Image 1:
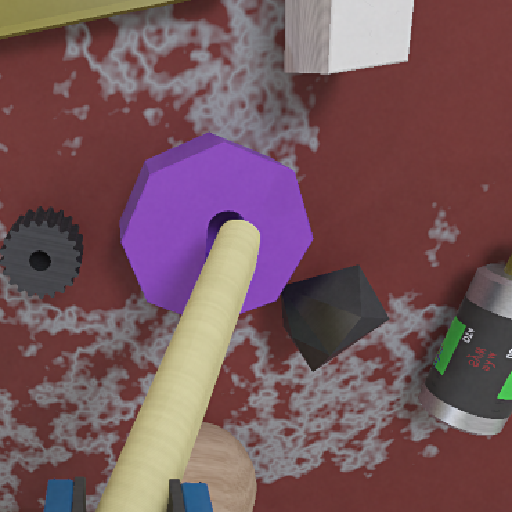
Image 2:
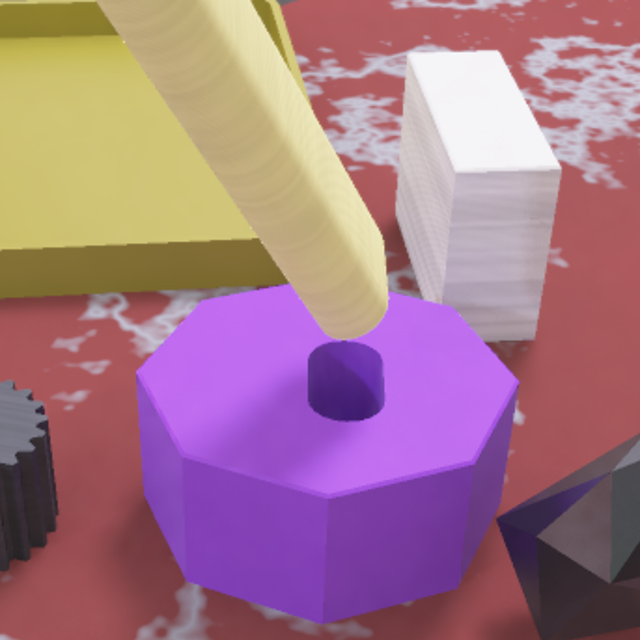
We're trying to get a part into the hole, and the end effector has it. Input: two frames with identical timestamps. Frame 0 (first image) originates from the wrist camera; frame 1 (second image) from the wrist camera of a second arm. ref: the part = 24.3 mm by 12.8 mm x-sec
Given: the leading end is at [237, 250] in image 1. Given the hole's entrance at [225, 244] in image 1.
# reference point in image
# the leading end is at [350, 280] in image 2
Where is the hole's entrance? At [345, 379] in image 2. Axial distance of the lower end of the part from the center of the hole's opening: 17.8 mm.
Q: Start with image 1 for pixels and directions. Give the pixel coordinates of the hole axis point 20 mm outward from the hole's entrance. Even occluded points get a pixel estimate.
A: [237, 264]
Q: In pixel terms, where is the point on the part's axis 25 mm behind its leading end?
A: [216, 303]
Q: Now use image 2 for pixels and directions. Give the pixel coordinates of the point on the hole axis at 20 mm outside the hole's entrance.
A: [351, 281]
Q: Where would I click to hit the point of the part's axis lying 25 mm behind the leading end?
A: [294, 189]
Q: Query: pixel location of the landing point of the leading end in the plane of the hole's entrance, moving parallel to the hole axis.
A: [345, 366]
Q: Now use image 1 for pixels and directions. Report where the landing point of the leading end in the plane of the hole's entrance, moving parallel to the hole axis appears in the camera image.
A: [226, 234]
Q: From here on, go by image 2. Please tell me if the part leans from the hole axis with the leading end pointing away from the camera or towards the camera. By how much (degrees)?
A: 24 degrees away
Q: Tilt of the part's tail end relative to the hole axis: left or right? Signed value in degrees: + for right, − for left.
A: -22
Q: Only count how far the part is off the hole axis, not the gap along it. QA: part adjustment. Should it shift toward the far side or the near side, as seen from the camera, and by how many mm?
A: Near side, 4 mm
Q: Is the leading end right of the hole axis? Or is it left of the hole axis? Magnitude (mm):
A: 0 mm
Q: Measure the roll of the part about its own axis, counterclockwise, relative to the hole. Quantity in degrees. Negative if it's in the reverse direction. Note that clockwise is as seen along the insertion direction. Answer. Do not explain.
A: -1
